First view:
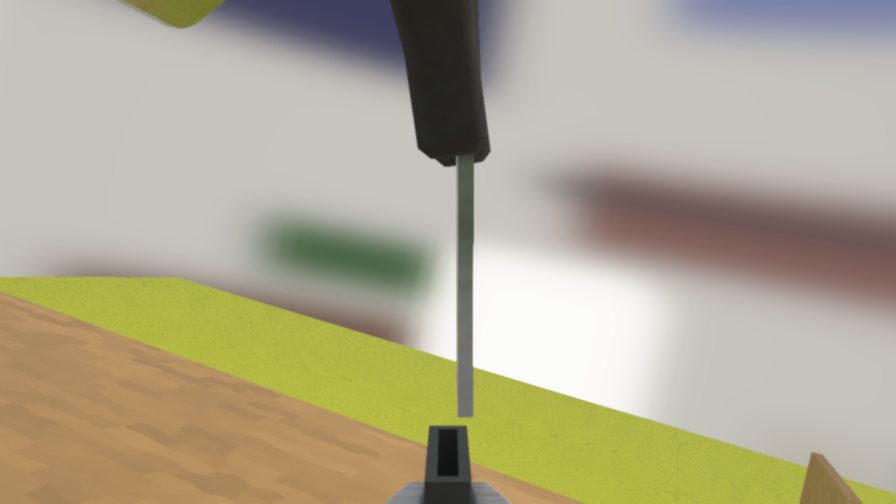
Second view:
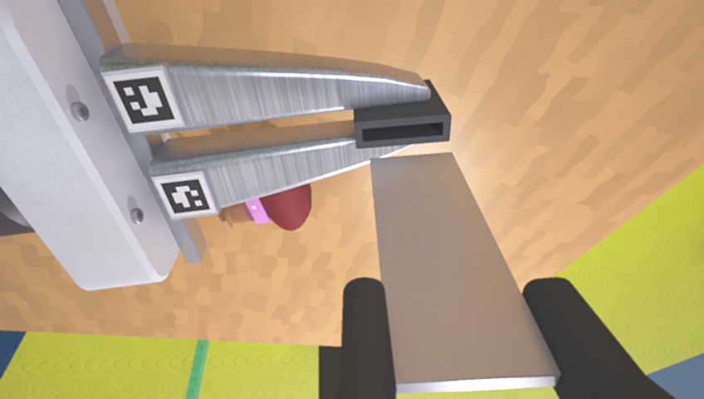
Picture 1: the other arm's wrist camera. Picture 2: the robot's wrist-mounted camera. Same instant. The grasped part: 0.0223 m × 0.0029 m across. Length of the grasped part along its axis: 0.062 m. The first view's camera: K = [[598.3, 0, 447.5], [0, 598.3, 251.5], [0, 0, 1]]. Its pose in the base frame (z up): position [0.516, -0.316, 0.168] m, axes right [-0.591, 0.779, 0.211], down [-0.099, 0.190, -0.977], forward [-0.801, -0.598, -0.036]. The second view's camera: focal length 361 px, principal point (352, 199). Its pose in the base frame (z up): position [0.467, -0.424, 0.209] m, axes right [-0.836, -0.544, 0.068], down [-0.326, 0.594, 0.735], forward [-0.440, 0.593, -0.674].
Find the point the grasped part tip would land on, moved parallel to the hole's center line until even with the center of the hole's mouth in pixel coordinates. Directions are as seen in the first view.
(463, 448)

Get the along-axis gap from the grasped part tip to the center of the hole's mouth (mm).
10.6

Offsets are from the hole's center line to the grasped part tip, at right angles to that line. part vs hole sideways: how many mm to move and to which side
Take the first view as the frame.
3.2 mm, left

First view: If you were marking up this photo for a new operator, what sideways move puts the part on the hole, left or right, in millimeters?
Left, 3.2 mm

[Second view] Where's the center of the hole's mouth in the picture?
(402, 132)

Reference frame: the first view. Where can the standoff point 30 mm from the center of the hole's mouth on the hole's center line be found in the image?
(447, 304)

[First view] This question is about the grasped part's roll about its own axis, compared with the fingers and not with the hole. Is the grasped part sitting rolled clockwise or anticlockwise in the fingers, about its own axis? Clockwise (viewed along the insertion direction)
anticlockwise

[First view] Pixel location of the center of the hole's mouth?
(447, 450)

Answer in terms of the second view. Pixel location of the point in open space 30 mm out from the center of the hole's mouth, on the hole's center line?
(419, 189)

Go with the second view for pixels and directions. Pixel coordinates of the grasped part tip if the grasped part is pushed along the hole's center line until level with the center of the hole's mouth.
(405, 141)

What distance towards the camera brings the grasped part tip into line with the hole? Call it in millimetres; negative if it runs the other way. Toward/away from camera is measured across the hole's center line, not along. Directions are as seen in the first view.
0.8

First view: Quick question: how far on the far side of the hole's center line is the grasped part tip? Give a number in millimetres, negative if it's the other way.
0.8

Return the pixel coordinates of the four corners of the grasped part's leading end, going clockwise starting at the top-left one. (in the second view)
(369, 157), (451, 151), (451, 160), (370, 167)

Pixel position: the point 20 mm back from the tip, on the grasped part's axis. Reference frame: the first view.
(464, 301)

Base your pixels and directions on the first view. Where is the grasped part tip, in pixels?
(463, 398)

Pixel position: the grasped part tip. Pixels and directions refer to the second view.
(410, 159)

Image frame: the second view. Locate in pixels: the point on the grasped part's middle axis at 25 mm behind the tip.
(426, 215)

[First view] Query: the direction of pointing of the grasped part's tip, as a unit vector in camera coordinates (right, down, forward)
[0.00, 1.00, 0.08]

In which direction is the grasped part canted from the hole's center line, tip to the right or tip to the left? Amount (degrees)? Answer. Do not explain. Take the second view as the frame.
0.3 degrees right
